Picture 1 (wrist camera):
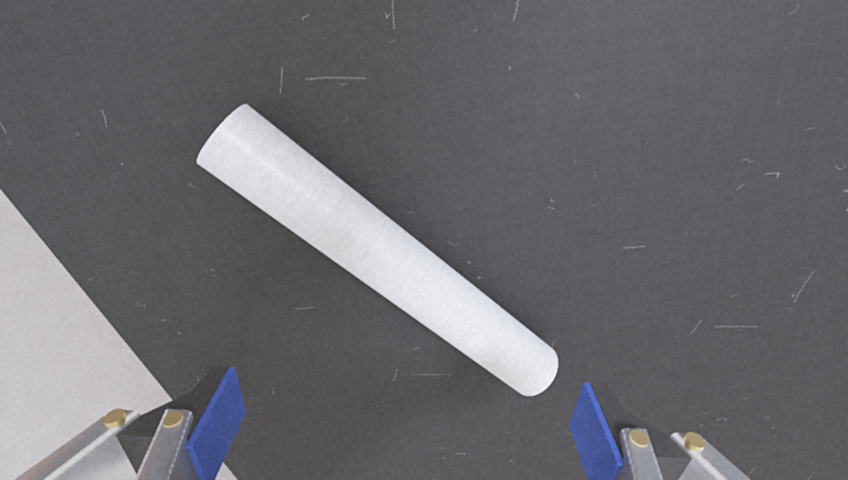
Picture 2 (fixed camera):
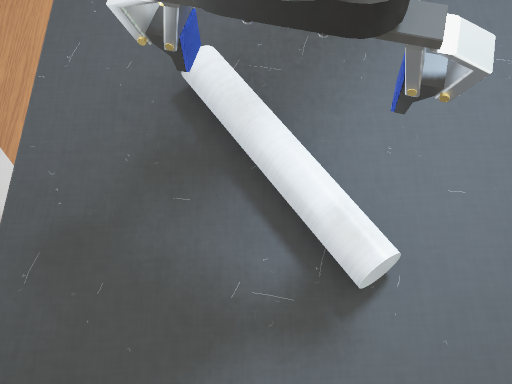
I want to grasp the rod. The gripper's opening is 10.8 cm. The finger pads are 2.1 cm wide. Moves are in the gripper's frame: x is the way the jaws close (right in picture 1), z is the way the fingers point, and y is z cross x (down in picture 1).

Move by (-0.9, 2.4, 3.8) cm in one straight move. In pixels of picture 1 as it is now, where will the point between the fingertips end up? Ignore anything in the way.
(389, 360)

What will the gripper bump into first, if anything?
Nothing

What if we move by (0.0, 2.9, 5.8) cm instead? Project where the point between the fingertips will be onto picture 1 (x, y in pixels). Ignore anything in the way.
(412, 336)
